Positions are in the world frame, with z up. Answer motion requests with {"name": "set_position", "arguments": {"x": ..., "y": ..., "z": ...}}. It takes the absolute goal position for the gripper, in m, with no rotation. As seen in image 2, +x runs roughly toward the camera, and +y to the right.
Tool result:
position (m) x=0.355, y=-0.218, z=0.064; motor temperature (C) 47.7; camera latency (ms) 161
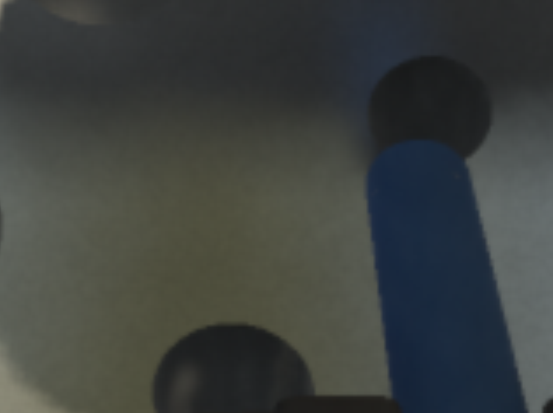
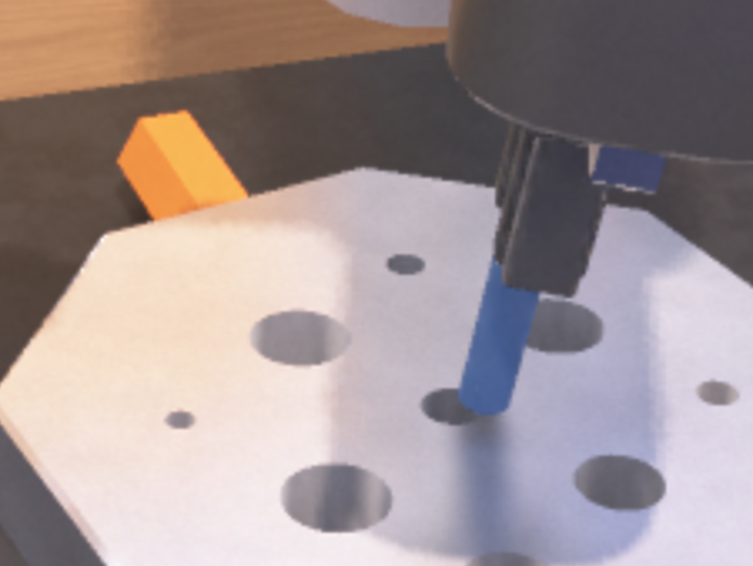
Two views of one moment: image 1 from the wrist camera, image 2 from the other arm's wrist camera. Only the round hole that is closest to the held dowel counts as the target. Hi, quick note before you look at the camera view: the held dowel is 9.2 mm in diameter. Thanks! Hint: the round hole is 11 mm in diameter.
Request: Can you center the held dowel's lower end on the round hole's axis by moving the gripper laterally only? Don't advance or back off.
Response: {"name": "set_position", "arguments": {"x": 0.353, "y": -0.223, "z": 0.064}}
